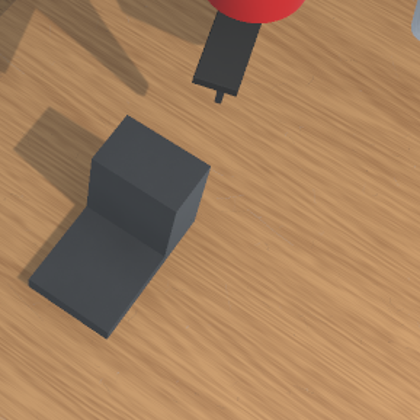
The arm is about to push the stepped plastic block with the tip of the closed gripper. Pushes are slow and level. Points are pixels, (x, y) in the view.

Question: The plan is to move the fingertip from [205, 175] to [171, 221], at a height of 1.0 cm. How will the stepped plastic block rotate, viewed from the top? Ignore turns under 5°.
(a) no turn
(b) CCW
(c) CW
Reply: c
